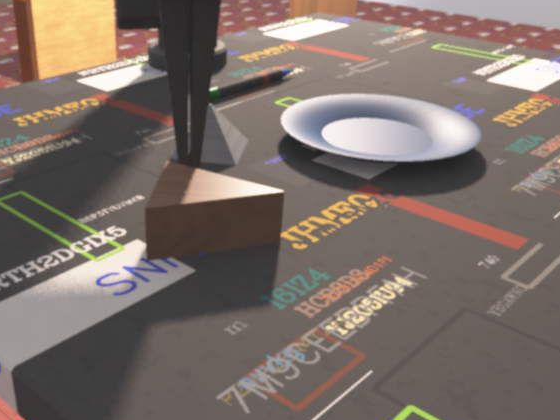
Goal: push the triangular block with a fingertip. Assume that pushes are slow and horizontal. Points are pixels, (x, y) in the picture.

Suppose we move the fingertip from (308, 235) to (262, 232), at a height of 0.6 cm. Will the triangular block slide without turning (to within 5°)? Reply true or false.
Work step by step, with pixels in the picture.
In the picture, it goes mostly left.
The center of mass is at (198, 211). Projected to the push's height, it's at (198, 227).
The push's line passes through the center of mass.
Pushing left, through the center of mass, slides it with almost no turn.
Answer: true
